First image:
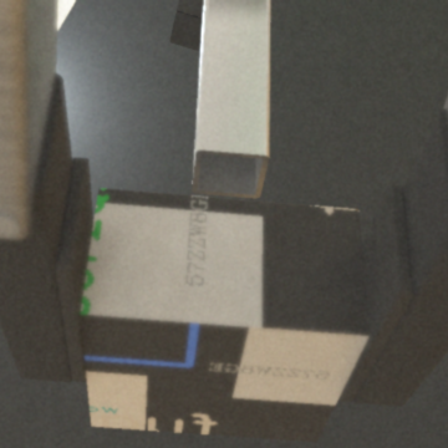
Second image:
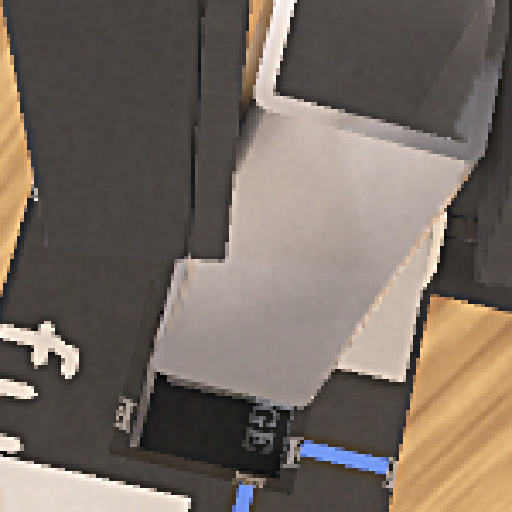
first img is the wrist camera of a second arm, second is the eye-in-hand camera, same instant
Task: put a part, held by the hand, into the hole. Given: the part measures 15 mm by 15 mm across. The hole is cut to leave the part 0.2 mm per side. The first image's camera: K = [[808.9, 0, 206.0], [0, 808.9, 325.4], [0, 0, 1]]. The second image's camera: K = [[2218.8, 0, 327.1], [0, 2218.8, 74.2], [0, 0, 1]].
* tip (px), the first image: (229, 175)
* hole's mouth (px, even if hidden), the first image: (217, 258)
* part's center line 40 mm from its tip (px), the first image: (234, 35)
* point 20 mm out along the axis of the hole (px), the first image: (220, 181)
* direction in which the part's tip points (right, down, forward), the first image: [-0.04, 0.89, -0.45]
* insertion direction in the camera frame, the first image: [-0.04, 0.85, -0.53]
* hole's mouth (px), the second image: (220, 384)
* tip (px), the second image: (247, 312)
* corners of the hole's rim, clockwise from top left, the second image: (163, 296), (311, 329), (279, 475), (127, 441)
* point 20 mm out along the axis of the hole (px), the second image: (227, 328)
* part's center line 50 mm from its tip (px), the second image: (340, 128)
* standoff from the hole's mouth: 21 mm
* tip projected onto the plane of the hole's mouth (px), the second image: (238, 372)
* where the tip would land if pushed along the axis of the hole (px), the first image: (226, 254)

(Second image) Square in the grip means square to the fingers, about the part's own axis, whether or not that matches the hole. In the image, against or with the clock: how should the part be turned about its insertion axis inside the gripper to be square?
against the clock

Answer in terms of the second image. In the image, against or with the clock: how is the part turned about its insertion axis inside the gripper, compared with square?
with the clock

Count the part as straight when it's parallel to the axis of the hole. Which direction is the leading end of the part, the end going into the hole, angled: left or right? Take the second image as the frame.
left

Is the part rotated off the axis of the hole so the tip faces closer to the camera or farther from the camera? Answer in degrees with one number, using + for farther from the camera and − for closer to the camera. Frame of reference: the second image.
1

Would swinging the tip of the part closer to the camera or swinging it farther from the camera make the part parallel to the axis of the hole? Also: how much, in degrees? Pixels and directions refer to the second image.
closer, 1 degree

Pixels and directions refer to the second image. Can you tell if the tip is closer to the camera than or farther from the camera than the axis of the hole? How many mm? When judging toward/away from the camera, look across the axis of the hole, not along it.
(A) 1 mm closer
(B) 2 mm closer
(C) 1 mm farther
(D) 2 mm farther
D

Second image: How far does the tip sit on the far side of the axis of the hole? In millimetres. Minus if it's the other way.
2
